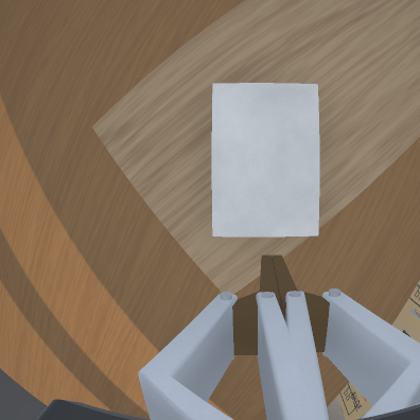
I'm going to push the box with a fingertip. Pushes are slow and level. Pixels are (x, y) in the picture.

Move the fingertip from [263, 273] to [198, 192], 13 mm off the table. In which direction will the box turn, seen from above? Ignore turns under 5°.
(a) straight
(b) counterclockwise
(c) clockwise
c
